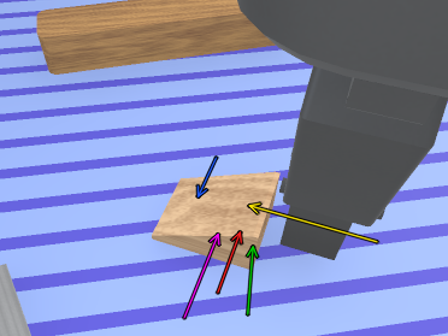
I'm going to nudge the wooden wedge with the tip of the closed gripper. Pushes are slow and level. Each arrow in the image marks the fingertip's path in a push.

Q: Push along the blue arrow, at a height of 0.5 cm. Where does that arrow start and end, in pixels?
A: From (216, 157) to (198, 196)

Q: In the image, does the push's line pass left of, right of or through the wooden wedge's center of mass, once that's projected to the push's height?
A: Left of it

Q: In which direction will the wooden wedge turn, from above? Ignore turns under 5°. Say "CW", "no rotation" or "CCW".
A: CCW
